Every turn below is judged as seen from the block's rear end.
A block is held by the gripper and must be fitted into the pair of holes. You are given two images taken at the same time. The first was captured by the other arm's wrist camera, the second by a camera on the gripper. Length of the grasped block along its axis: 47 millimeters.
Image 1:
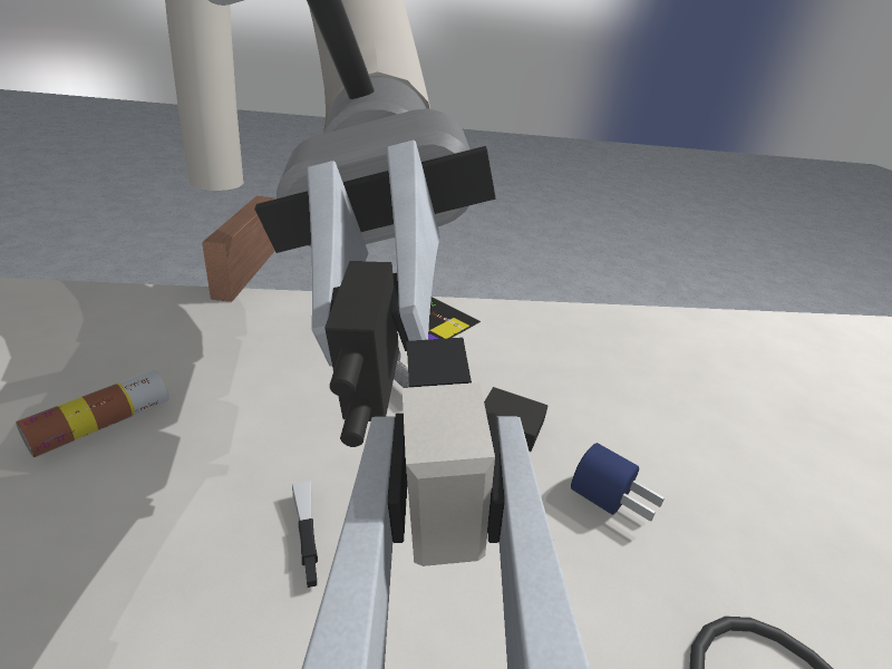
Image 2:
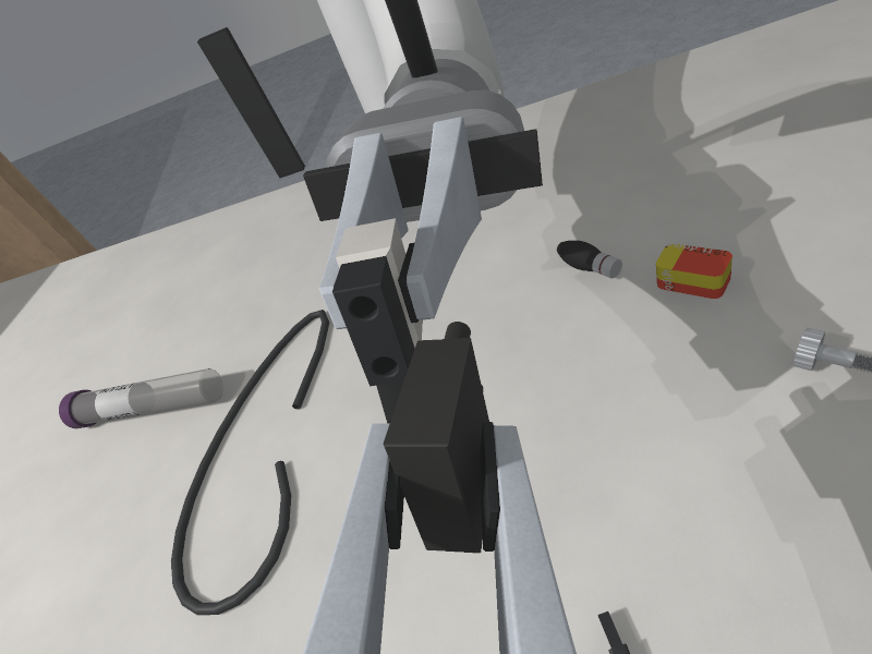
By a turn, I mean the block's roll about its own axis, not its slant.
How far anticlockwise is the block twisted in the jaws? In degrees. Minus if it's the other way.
13
